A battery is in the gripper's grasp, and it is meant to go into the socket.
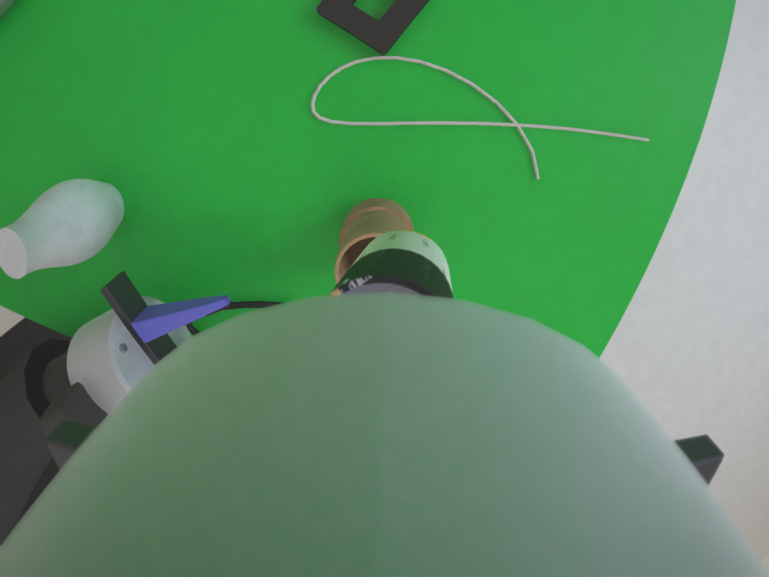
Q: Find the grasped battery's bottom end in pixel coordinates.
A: (402, 275)

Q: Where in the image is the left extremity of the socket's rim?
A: (338, 274)

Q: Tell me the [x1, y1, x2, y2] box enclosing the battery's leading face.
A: [357, 229, 449, 318]

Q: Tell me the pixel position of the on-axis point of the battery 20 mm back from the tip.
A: (398, 292)

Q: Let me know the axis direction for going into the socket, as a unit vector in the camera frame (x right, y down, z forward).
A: [0.00, -0.41, 0.91]

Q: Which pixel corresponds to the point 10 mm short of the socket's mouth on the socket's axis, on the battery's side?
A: (376, 282)

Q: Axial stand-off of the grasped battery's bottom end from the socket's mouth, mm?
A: 32.6 mm

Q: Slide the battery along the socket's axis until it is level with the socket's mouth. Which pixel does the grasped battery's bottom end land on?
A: (399, 246)

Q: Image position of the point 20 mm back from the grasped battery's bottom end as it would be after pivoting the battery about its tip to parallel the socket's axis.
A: (405, 300)

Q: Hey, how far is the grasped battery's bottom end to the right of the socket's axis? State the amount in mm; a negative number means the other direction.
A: 10.3

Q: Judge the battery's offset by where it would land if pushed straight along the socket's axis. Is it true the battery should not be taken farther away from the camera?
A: No

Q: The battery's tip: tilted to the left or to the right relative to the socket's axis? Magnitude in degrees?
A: right, 6°

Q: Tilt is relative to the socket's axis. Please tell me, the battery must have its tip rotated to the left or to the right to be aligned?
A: To the left.

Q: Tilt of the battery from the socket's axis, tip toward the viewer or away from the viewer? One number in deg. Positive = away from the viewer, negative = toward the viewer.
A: 7
